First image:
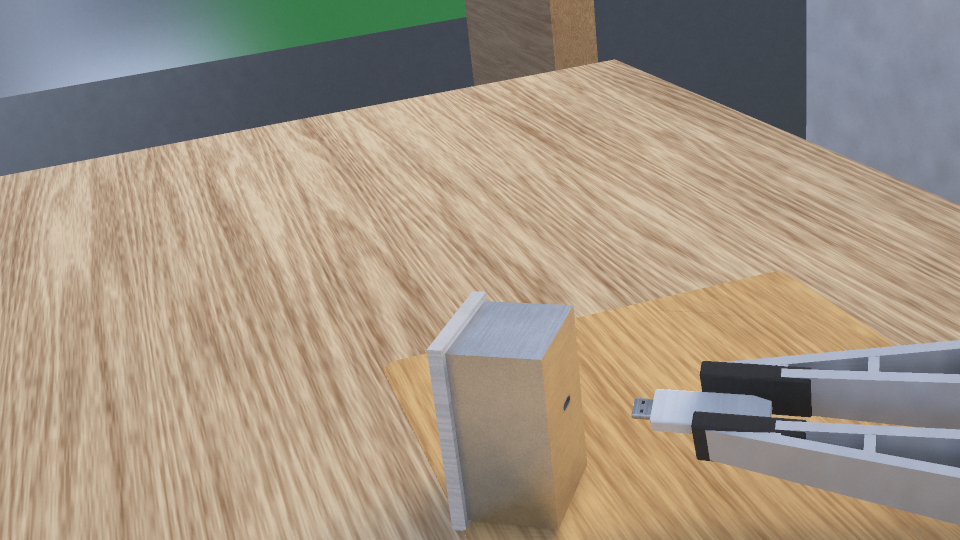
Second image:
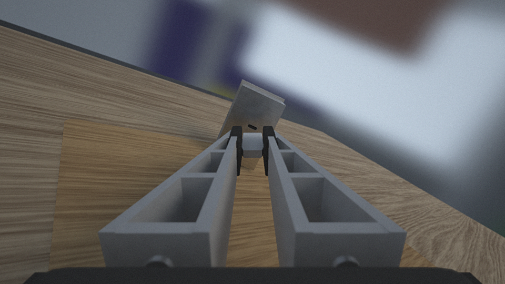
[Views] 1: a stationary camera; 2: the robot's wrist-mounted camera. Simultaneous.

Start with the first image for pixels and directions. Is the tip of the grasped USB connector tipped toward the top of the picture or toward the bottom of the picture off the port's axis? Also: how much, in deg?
0°
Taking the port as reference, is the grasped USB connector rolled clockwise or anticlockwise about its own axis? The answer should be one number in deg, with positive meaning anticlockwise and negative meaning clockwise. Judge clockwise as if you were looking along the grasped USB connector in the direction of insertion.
25
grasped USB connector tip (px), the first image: (633, 408)
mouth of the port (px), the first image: (566, 403)
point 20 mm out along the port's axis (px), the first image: (622, 407)
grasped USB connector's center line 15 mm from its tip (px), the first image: (676, 411)
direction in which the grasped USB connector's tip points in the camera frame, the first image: [-0.94, -0.03, 0.34]
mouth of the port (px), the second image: (252, 127)
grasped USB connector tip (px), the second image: (252, 134)
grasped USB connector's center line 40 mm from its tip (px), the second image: (252, 150)
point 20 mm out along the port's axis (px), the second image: (252, 132)
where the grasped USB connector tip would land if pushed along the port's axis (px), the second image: (252, 127)
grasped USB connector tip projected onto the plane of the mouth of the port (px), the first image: (566, 403)
